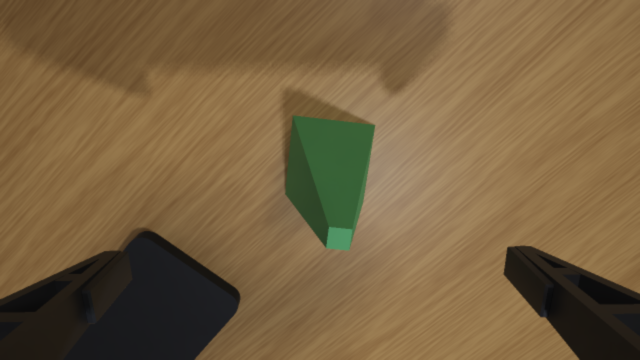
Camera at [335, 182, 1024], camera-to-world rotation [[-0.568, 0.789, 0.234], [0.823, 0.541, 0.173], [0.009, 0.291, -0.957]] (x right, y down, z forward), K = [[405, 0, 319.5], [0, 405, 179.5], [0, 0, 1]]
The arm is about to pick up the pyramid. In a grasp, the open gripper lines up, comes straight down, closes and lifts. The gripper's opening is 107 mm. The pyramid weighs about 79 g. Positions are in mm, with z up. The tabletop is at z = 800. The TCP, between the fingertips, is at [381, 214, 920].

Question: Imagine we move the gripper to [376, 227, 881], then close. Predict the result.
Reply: It's held firmly, and lifts cleanly.

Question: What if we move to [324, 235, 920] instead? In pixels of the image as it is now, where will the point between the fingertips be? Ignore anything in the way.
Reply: [506, 140]

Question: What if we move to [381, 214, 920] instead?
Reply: [319, 263]

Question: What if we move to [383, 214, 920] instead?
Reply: [314, 267]

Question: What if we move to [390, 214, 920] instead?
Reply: [300, 285]
